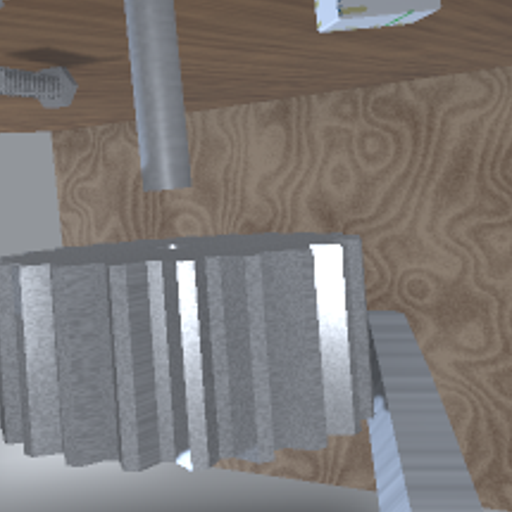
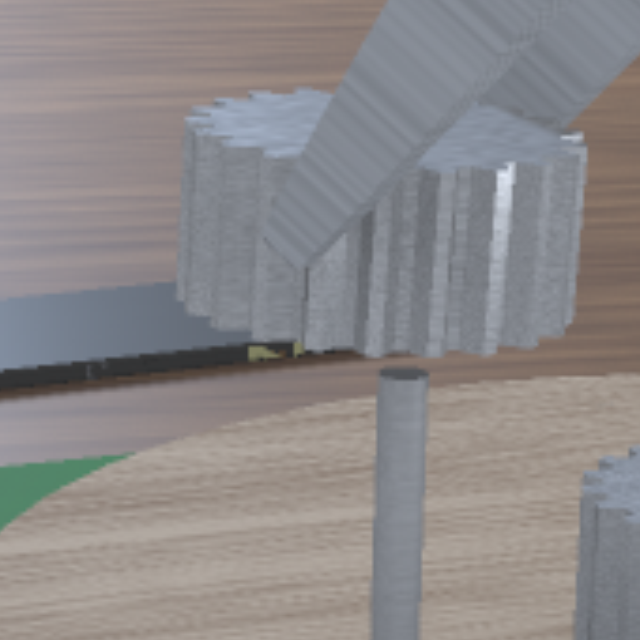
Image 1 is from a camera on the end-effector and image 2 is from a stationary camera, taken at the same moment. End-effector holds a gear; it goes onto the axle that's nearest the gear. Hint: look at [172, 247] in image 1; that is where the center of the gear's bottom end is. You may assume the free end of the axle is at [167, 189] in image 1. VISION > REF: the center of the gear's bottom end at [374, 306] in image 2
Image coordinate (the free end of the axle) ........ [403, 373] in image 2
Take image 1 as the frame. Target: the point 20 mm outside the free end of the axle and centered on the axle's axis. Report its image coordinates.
[182, 338]
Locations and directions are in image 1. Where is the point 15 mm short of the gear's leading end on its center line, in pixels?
[180, 355]
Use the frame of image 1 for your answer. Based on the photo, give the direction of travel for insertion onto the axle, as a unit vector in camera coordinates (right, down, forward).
[-0.10, -0.99, -0.02]
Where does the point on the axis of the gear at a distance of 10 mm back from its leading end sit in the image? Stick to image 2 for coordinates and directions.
[379, 228]
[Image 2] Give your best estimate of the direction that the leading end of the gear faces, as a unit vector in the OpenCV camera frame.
[-0.06, 0.93, 0.36]
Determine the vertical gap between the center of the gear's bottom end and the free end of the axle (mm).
8.1 mm
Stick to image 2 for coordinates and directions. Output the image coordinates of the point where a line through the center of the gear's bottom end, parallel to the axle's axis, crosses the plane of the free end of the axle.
[372, 369]
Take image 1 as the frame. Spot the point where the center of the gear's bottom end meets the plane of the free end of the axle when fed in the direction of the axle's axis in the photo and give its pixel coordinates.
[166, 188]
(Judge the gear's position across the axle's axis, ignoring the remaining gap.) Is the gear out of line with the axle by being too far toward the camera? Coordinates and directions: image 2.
No
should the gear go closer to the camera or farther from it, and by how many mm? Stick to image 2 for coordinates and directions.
closer to the camera, 1.4 mm
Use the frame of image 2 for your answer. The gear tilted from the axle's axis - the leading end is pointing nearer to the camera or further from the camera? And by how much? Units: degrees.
nearer, 1.0°
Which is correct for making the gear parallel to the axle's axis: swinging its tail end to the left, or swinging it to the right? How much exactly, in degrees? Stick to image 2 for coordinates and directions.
left, 2.1°
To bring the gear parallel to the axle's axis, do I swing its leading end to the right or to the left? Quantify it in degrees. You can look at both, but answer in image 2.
right, 2.1°
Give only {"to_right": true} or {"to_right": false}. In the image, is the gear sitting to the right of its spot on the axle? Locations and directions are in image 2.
{"to_right": false}
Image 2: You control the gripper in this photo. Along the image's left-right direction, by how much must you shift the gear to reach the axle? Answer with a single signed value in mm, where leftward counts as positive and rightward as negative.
-3.9 mm
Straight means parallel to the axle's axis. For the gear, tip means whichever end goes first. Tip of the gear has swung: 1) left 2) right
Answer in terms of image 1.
2
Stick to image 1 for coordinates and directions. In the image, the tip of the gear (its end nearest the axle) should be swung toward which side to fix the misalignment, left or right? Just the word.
left
